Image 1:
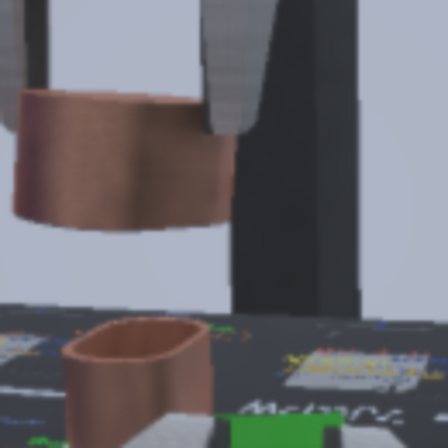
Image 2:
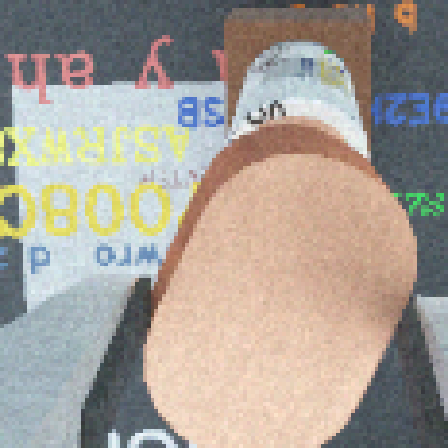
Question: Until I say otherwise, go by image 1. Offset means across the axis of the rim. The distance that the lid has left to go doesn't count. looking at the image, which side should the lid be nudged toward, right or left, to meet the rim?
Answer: right
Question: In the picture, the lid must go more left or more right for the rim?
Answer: More right
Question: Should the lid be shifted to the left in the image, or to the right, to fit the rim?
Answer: It should be shifted to the right.
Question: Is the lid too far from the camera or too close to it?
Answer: Too far from the camera, by 4.0 mm.
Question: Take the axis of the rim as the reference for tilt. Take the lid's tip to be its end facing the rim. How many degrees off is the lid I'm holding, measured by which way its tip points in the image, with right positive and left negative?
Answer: -6°
